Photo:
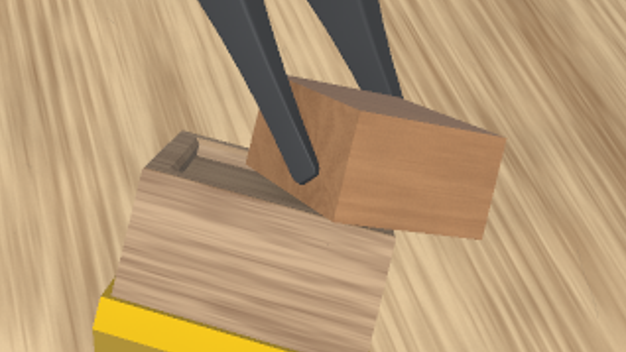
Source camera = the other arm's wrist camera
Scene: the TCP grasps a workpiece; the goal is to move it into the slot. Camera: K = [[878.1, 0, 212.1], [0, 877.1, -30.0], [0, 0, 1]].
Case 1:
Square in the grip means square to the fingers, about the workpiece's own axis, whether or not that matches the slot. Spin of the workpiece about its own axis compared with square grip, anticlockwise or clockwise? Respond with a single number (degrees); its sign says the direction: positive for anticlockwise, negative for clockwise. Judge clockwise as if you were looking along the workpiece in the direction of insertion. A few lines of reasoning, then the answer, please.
Across its leading end, its midline runs from (285, 190) to (425, 209)
Square in the fingers, that would run from (306, 202) to (402, 198)
So it's rolled about 21° clockwise
Answer: -21

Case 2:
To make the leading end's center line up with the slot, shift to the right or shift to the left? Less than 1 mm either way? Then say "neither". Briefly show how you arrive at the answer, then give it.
Leading end at (357, 200), slot at (273, 175)
Gap along the axis ≈ 0.1 mm
Pushed straight in, it lands at (357, 200)
Its miss has a component of 87.9 px to the right
Scale that way ≈ 3.35 px/mm
Offset = 87.9 / 3.35 = 26.2 mm
Answer: left

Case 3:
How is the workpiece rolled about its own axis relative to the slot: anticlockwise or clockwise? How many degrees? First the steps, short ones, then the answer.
Across its leading end, its midline runs from (285, 190) to (425, 209)
Matched to the slot, that would run from (274, 177) to (443, 223)
So it's rolled about 32° anticlockwise
Answer: 32 degrees anticlockwise

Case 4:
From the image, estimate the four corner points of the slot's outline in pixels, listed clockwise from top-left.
(200, 139), (355, 181), (364, 221), (175, 169)

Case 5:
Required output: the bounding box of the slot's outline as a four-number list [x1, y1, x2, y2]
[175, 139, 364, 221]

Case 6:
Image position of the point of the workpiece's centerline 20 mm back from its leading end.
(373, 135)

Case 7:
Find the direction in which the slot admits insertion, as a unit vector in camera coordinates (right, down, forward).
[-0.24, 0.97, -0.01]

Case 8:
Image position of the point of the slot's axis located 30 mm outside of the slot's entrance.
(296, 80)

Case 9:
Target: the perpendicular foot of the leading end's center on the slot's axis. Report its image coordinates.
(273, 175)

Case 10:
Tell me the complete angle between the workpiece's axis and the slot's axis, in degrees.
0
